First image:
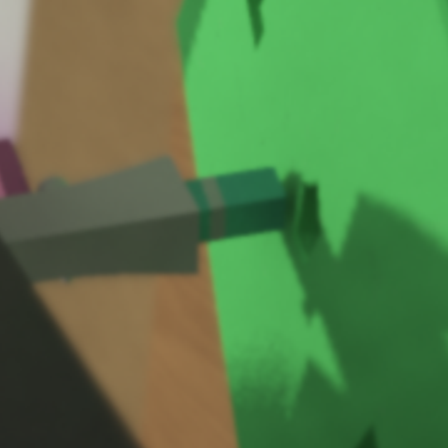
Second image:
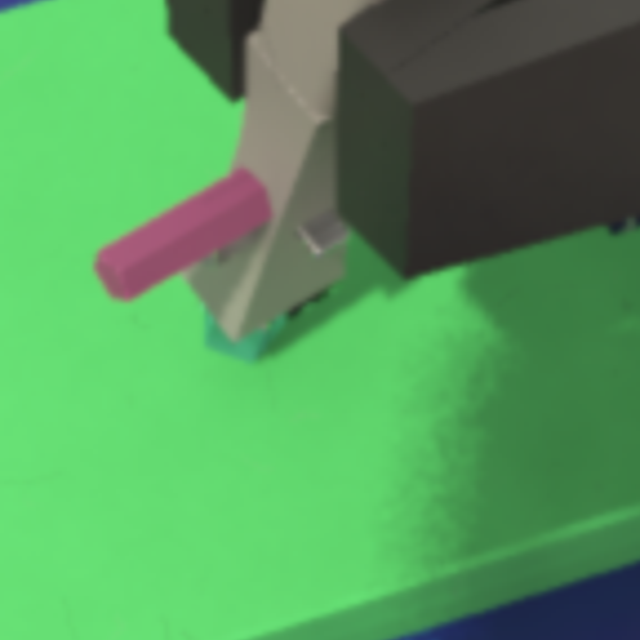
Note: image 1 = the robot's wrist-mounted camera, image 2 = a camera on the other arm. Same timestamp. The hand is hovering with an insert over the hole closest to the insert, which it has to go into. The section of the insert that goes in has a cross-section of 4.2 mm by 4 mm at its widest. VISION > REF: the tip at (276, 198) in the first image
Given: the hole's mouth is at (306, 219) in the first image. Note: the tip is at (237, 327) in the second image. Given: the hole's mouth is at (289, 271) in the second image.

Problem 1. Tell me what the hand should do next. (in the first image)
Tilt the insert's tail end 12° up in the image, pivoting on its tip. Turn it 19° clockwise, as seen from its tail end. Move the insert 1 mm down in the image and 4 mm toward the camera. Then slide it straight in.
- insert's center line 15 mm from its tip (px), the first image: (49, 235)
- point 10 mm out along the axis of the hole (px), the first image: (147, 210)
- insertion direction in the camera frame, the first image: [1.00, 0.05, 0.04]
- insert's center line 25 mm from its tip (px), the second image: (335, 68)
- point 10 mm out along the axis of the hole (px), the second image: (287, 157)
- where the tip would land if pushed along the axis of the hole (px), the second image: (238, 333)
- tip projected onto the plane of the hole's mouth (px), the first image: (285, 198)

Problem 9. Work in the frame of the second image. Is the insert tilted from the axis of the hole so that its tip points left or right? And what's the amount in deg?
left, 11°
